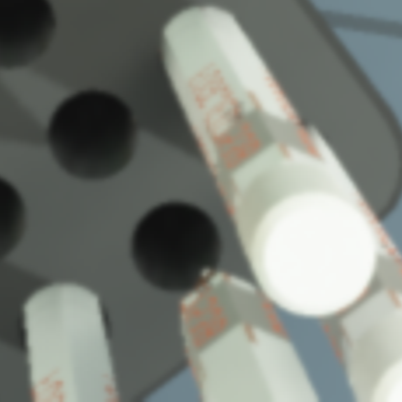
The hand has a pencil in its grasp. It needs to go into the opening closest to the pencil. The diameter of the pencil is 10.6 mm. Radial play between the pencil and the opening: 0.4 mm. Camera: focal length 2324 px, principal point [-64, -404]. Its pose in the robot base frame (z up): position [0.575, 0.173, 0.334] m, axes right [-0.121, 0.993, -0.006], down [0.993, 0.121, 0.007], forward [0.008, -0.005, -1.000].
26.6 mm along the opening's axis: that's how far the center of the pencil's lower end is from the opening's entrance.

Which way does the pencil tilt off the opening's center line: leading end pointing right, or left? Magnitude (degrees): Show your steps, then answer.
Leading end at [207, 274]
30 mm back along its center line: [242, 361]
If it were straight, that would be at [240, 363]
The difference has a component of 2.5 px right
At about 9.93 px/mm, that's 2.5 / 9.93 = 0.3 mm
Its tail end leans asin(0.3 / 30) = 1° that way, so its leading end points left
Answer: Left, 1 degree

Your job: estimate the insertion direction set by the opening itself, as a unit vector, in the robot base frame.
[0.00, 0.00, -1.00]

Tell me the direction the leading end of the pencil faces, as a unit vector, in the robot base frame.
[0.01, -0.01, -1.00]

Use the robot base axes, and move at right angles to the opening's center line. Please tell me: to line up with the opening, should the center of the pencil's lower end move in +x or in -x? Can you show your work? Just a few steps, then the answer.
Move right ≈ -2.4 mm, along [-0.44, 0.90, 0.00]
Move away from the camera ≈ 3.9 mm, along [0.90, 0.44, 0.00]
x: -2.4 × -0.44 + 3.9 × 0.9 = 4.6 mm
Answer: +x

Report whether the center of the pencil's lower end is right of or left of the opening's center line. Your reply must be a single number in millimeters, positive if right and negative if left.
2.4

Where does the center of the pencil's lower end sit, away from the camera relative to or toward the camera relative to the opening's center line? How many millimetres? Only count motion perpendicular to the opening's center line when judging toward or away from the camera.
Toward, 3.9 mm

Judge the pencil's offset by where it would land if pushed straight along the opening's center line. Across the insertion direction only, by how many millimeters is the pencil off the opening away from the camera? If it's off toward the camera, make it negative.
-3.9 mm

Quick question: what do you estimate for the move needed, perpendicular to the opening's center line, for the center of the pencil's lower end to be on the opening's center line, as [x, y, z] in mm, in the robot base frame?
[4.6, -0.4, 0.0]
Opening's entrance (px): [176, 246]
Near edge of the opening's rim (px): [161, 203]
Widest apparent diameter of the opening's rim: 91 px
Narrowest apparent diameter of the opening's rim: 90 px
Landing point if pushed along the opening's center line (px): [184, 211]
